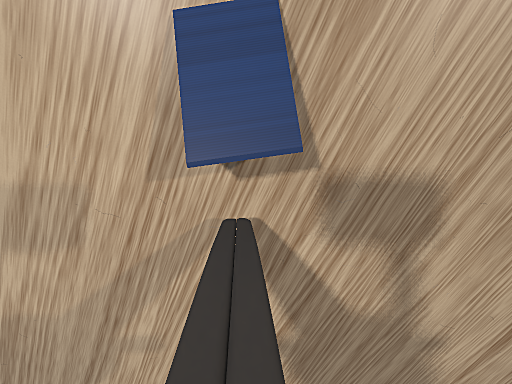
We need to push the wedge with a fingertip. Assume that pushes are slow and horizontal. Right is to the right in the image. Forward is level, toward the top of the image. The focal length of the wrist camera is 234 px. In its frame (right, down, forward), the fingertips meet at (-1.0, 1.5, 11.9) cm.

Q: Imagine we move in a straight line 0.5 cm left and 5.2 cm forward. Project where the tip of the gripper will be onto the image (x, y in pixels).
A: (222, 113)

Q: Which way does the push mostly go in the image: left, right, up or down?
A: up

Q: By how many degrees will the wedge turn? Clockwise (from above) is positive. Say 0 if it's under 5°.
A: 13

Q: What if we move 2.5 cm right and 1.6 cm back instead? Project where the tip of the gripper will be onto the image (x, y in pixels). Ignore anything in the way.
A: (283, 246)

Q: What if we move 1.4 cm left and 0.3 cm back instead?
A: (210, 225)

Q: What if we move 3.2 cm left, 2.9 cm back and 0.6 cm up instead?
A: (177, 275)

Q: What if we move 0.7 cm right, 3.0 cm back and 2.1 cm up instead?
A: (251, 297)
